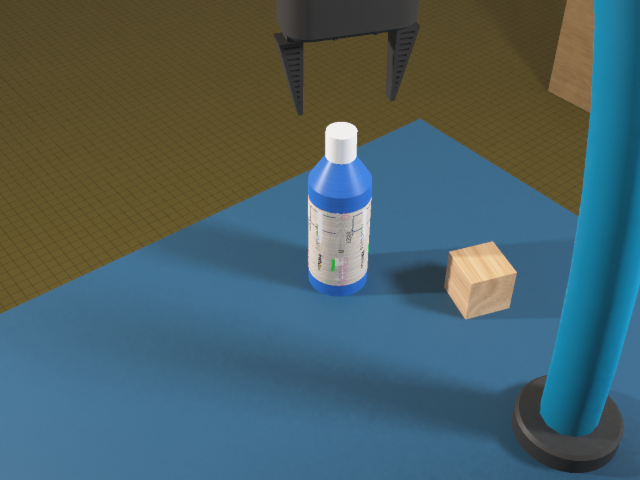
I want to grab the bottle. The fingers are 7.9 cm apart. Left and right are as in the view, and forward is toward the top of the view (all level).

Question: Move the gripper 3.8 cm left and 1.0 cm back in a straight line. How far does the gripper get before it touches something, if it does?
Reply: All the way
